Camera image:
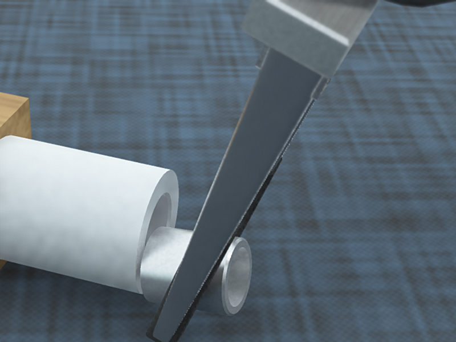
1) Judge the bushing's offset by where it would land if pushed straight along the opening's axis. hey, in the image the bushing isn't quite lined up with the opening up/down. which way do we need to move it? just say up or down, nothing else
up
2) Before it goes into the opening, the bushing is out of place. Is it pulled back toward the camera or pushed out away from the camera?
Pulled back
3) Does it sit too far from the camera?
No.
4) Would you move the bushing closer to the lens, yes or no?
No
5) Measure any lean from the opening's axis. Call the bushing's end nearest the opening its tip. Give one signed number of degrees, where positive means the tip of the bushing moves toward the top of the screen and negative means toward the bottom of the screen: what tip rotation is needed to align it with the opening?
4
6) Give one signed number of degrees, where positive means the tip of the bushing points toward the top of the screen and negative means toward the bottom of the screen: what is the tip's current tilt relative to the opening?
-4
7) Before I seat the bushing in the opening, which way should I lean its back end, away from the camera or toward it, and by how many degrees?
Away from the camera, by 10 degrees.
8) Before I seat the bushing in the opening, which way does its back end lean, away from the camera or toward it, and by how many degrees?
Toward the camera, by 10 degrees.
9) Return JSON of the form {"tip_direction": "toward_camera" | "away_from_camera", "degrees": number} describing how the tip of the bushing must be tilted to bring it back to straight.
{"tip_direction": "toward_camera", "degrees": 10}
